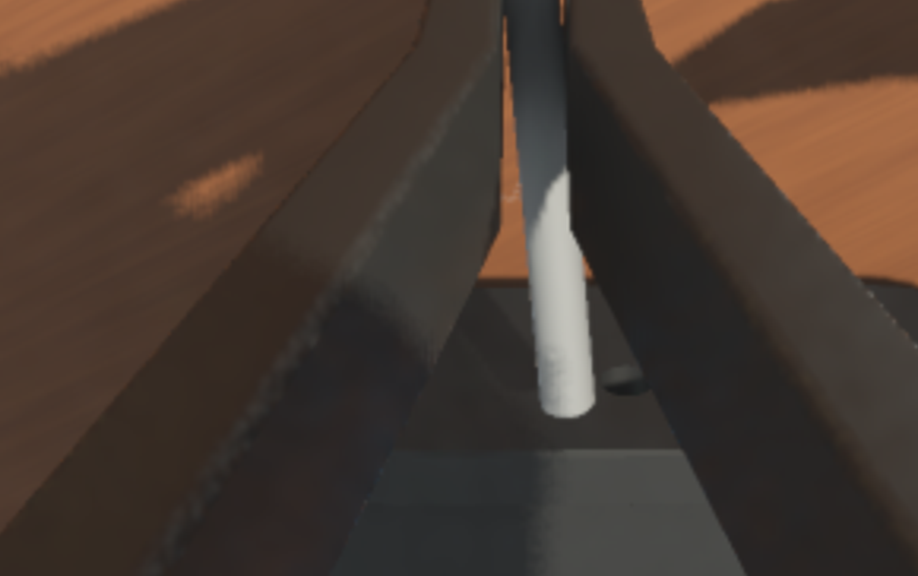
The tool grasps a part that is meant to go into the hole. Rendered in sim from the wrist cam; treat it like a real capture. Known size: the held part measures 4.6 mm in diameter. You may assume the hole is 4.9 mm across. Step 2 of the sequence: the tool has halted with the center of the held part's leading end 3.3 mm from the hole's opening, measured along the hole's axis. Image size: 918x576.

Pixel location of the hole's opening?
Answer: (626, 381)
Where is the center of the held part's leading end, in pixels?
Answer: (568, 404)
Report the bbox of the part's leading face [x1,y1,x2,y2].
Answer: [541, 389, 594, 419]
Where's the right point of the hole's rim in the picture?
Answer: (653, 381)
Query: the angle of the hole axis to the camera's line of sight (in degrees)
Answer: 57°
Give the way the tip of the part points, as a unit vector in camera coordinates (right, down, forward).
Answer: [0.08, 0.94, 0.32]
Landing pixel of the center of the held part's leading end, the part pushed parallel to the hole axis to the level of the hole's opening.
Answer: (568, 437)
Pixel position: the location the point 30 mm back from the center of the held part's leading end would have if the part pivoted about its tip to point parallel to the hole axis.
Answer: (567, 85)
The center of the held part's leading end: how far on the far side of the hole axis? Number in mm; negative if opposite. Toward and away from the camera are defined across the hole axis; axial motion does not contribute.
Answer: -8.8
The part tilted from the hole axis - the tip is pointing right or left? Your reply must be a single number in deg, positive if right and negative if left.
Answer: 4
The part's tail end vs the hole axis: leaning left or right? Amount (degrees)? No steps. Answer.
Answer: Left, 4°
